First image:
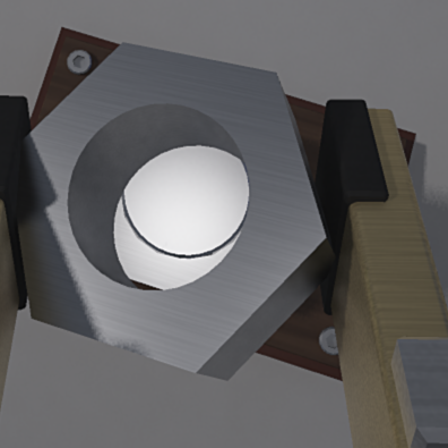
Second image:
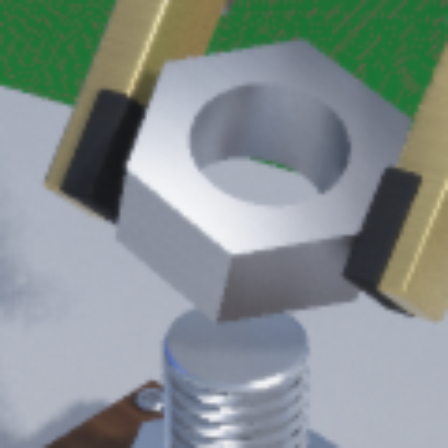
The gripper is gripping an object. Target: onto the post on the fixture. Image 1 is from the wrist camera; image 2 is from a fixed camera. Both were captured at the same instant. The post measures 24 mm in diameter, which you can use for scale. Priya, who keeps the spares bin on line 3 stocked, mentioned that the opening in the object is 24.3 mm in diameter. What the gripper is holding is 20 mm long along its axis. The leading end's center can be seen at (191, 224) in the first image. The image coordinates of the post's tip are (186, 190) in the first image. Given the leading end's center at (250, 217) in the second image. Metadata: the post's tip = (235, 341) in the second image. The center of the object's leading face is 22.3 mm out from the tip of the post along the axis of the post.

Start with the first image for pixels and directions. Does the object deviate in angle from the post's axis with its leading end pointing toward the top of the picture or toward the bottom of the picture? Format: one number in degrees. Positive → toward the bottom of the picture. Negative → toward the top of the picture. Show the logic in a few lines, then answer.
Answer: Leading end at (191, 224)
20 mm back along its center line: (156, 193)
If it were straight, that would be at (193, 223)
The difference has a component of 29.8 px toward the top of the picture
At about 7.97 px/mm, that's 29.8 / 7.97 = 3.7 mm
Its back end leans asin(3.7 / 20) = 11° that way, so its leading end points toward the bottom of the picture
So: 11
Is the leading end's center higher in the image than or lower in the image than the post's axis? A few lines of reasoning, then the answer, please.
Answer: Leading end at (191, 224), post at (186, 190)
Gap along the axis ≈ 22.3 mm
Pushed straight on, it lands at (190, 226)
Its miss has a component of 35.8 px toward the bottom of the picture
Scale that way ≈ 5.87 px/mm
Offset = 35.8 / 5.87 = 6.1 mm
So: lower
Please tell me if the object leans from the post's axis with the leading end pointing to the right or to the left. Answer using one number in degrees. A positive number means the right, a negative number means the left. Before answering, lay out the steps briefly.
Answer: Leading end at (191, 224)
20 mm back along its center line: (156, 193)
If it were straight, that would be at (193, 223)
The difference has a component of 36.6 px to the left
At about 7.8 px/mm, that's 36.6 / 7.8 = 4.7 mm
Its back end leans asin(4.7 / 20) = 14° that way, so its leading end points to the right
So: 14
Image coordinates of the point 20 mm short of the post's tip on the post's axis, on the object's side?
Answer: (187, 184)
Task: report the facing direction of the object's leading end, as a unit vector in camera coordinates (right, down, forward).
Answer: [0.26, 0.39, 0.88]
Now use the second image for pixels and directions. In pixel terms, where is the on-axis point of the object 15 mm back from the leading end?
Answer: (263, 164)
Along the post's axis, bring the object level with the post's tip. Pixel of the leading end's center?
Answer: (249, 319)
